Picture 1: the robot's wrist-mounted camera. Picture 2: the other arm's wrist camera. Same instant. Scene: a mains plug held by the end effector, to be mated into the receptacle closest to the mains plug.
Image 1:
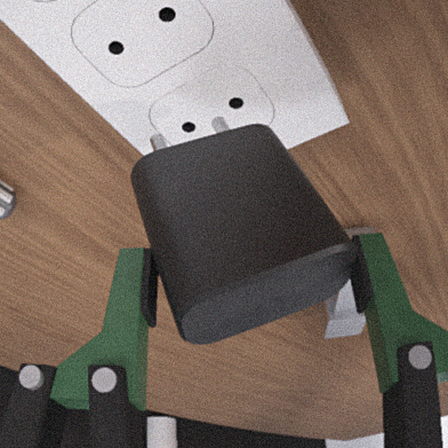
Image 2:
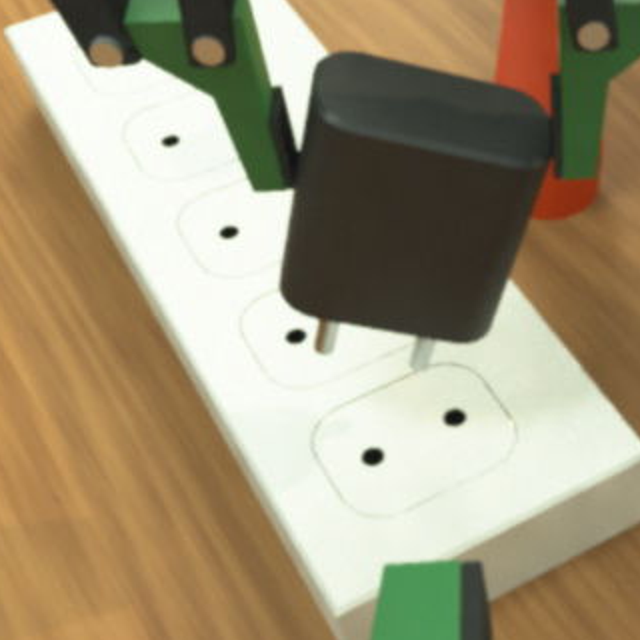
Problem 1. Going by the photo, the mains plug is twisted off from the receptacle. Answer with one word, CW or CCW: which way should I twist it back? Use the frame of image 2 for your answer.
CCW

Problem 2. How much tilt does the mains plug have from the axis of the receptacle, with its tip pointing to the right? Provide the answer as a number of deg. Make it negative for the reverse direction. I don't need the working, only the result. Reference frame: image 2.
-18

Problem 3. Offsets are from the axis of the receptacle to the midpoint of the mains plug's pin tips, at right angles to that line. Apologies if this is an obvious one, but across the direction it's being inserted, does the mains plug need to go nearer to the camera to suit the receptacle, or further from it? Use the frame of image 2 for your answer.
nearer

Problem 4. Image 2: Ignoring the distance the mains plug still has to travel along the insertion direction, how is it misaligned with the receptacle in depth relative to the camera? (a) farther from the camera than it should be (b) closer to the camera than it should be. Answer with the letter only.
a
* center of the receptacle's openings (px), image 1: x=211, y=115
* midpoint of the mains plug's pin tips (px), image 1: x=187, y=129
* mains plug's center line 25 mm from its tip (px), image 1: x=214, y=184
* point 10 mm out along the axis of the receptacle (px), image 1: x=212, y=134
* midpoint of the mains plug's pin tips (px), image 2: x=371, y=357
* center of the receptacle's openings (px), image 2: x=414, y=437
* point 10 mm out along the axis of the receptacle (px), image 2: x=408, y=407
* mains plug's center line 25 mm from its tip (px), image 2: x=394, y=266
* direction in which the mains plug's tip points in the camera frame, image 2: [-0.30, 0.60, 0.74]
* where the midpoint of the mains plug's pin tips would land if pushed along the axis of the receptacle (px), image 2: x=382, y=407
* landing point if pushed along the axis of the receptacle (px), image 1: x=188, y=97
